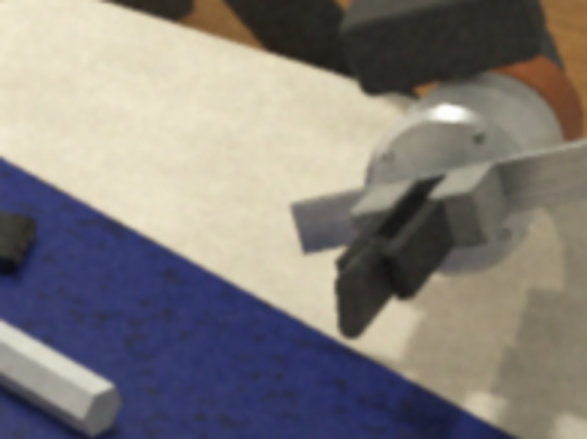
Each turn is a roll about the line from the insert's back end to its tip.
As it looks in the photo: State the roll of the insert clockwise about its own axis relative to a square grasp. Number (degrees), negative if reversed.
11
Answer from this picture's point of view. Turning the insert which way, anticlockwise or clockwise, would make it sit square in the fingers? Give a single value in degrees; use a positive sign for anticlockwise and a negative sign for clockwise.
11
